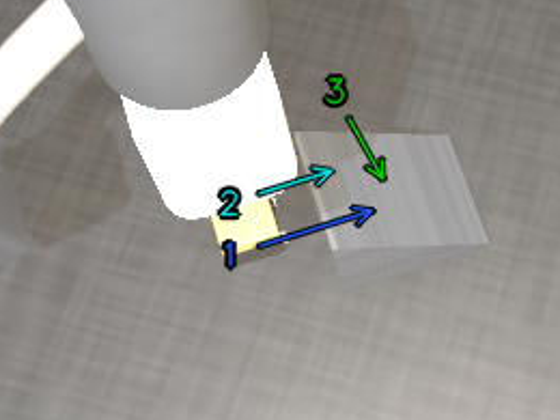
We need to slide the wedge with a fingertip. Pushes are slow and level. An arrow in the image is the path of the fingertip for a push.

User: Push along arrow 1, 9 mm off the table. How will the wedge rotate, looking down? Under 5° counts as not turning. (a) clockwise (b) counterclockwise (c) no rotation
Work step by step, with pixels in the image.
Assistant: The push goes from [259, 246] to [371, 210].
In the image, it goes mostly right.
The center of mass is at [373, 205]. Projected to the push's height, it's at [374, 211].
The push's line passes through the center of mass.
Pushing right, through the center of mass, slides it with almost no turn.
Answer: c
